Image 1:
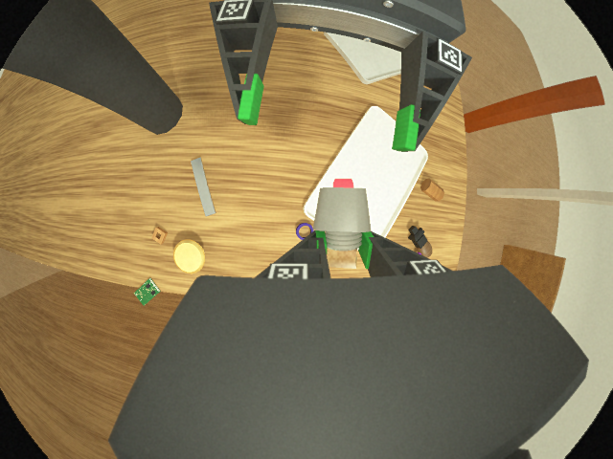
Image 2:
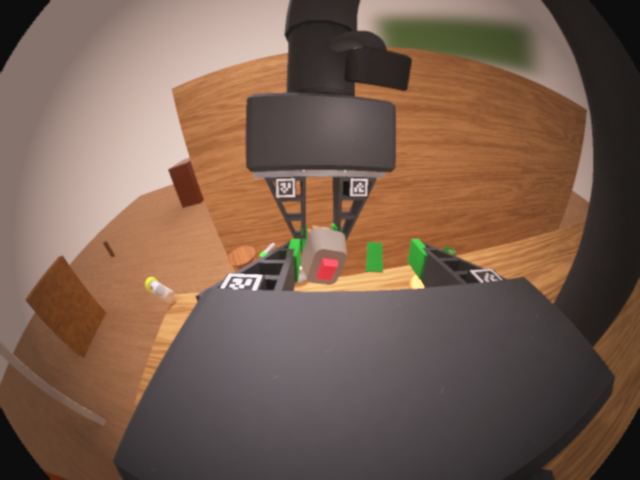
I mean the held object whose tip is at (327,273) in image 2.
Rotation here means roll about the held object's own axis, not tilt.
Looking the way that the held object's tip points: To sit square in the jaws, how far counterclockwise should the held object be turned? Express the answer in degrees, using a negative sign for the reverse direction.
-14

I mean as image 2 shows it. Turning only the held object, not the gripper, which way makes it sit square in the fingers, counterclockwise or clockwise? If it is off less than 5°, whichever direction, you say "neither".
counterclockwise

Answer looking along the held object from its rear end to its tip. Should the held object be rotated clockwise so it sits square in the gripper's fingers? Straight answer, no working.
yes

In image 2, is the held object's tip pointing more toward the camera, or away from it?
toward
